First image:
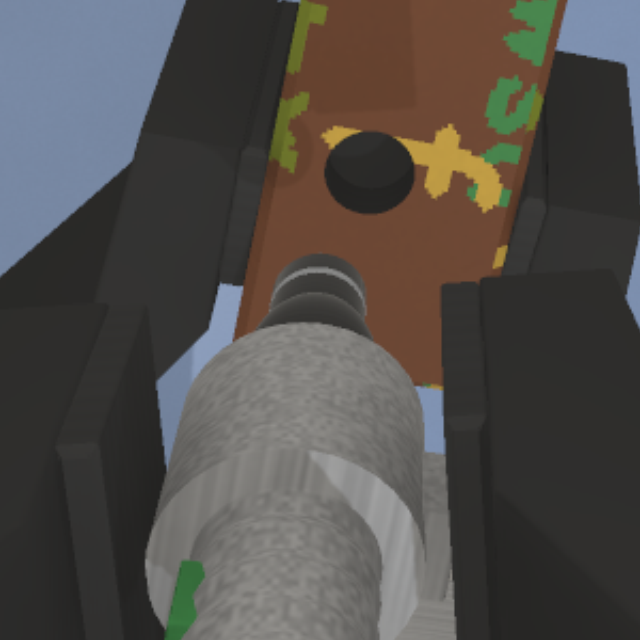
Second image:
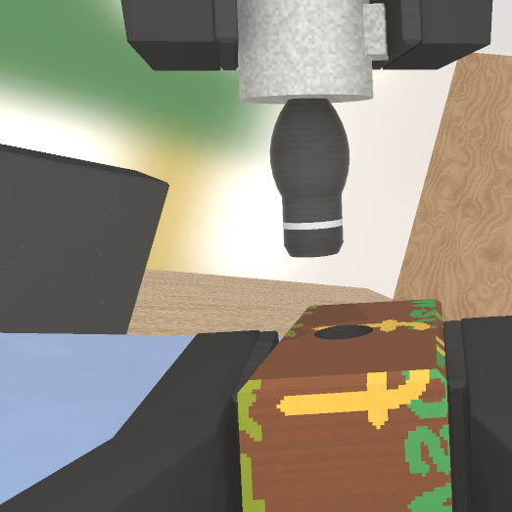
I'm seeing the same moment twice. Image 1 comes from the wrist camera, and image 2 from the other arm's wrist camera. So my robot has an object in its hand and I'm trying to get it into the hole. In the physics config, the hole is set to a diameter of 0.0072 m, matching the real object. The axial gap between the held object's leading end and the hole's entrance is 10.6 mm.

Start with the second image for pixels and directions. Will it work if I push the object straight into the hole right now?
Not yet. Move the object 3.1 mm to the right and 4.6 mm away from the viewer. Then slide it straight in.
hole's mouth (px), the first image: [369, 173]
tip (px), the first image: [320, 287]
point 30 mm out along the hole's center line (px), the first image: [353, 373]
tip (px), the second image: [314, 253]
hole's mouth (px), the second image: [343, 331]
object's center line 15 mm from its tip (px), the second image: [309, 126]
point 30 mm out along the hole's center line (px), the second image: [332, 91]
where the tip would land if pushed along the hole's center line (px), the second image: [318, 343]
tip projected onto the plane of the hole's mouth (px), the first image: [329, 224]
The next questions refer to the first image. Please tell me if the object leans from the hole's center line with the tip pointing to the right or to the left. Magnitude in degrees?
0°
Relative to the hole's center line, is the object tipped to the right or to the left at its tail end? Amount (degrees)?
0°
